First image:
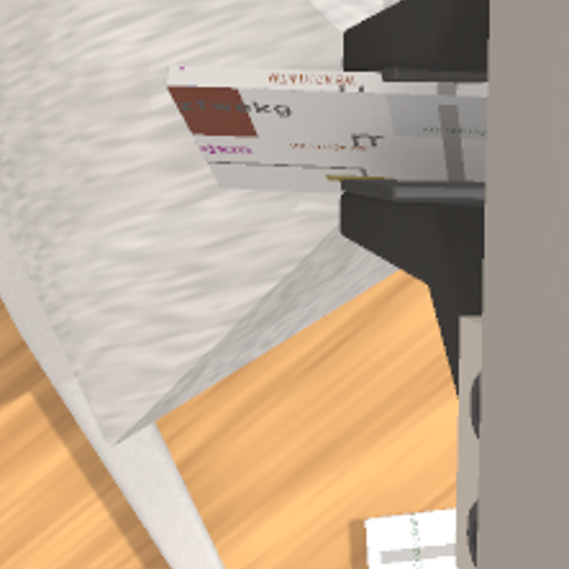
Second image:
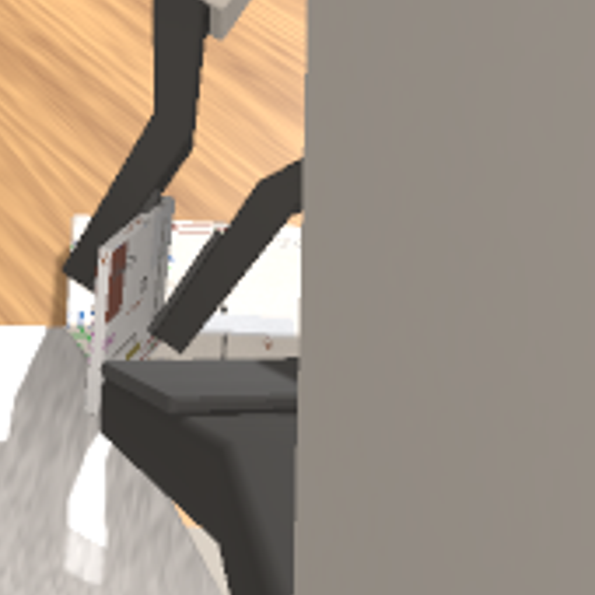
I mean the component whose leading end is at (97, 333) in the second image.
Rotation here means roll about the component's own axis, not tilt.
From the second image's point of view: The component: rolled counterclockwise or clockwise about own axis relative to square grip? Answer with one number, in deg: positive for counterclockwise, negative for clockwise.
+26
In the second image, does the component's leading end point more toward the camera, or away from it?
toward
